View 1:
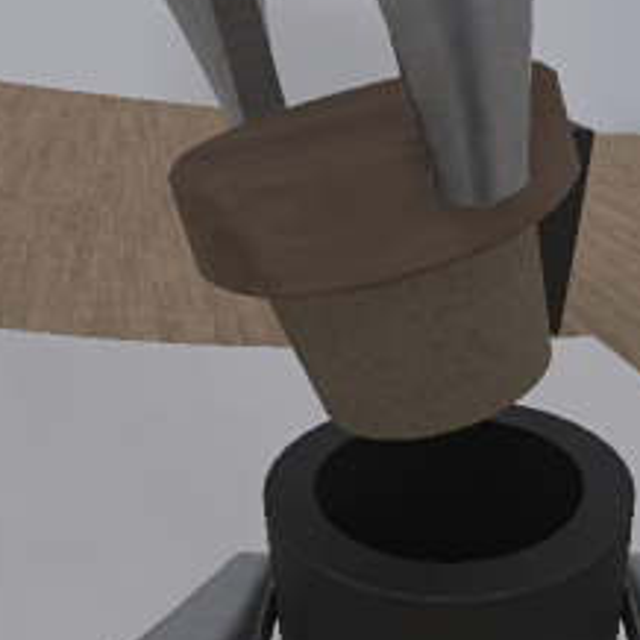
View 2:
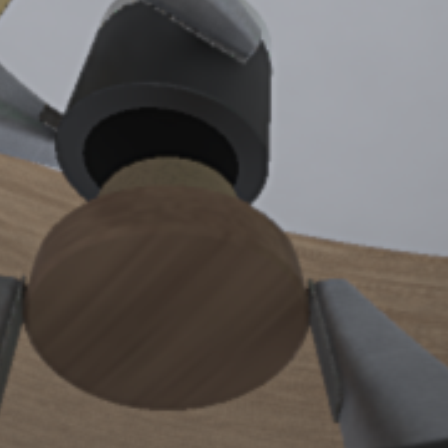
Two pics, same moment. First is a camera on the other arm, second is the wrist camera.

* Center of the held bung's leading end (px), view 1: [437, 374]
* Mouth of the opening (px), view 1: [449, 481]
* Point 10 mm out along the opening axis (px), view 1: [449, 413]
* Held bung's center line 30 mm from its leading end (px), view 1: [366, 140]
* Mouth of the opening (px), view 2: [159, 165]
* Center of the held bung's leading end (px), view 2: [167, 216]
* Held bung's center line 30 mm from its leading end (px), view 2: [166, 319]
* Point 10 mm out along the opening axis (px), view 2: [152, 198]
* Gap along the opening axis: 1.37 cm
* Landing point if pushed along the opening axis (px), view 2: [176, 168]
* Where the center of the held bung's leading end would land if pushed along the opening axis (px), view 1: [437, 467]
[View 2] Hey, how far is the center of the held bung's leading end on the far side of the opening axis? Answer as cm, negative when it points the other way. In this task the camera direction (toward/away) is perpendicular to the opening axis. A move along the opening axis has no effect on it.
0.01
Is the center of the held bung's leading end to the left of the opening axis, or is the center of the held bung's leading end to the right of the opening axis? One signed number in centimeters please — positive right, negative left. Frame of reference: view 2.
0.35
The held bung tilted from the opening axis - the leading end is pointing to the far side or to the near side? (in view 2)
Far side
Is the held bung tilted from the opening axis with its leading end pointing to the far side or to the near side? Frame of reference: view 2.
Far side
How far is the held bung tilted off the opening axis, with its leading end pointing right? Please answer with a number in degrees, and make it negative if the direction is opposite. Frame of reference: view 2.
-5
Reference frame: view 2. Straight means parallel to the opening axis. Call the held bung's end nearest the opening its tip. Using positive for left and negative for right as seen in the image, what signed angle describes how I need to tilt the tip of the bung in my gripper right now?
-5°
